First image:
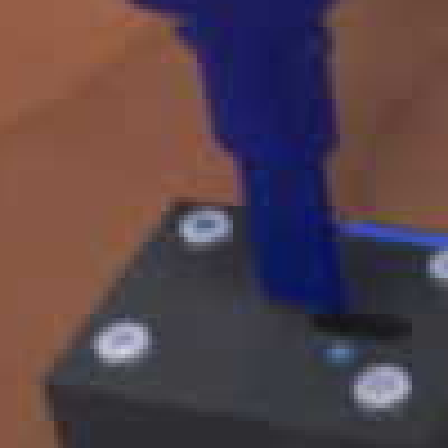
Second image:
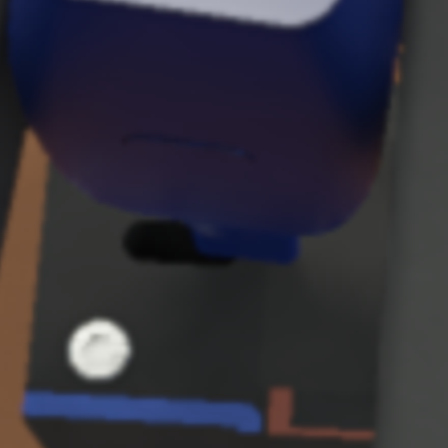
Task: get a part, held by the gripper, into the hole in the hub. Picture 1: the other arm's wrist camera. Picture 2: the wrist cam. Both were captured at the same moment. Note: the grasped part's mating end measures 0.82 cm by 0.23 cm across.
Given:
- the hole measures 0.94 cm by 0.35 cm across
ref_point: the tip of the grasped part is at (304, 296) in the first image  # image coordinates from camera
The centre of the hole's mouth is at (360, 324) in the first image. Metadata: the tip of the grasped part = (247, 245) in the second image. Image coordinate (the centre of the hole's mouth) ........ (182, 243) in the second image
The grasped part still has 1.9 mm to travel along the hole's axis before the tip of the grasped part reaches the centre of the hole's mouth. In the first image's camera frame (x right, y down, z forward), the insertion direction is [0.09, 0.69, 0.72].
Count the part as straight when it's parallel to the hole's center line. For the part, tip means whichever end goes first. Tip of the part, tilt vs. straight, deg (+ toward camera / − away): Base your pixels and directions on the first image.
-4°
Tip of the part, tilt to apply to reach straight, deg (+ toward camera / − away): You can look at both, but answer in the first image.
4°
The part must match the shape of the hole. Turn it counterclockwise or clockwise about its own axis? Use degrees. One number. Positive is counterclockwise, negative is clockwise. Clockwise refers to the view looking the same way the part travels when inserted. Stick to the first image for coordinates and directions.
5
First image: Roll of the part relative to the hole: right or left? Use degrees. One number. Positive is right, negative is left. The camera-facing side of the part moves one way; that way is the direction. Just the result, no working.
-5
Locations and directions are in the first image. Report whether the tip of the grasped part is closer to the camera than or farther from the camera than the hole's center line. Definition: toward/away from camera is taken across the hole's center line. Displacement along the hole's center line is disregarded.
Farther
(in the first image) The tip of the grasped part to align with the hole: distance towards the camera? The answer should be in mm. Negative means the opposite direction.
2.7
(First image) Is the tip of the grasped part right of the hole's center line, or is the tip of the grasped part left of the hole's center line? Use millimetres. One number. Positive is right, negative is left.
-4.5
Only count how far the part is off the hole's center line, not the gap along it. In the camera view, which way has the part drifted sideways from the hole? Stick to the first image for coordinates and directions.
To the left
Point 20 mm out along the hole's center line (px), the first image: (331, 126)
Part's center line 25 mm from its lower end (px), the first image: (261, 53)
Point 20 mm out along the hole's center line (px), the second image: (173, 192)
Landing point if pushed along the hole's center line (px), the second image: (248, 249)
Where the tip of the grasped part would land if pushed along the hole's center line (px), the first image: (307, 314)
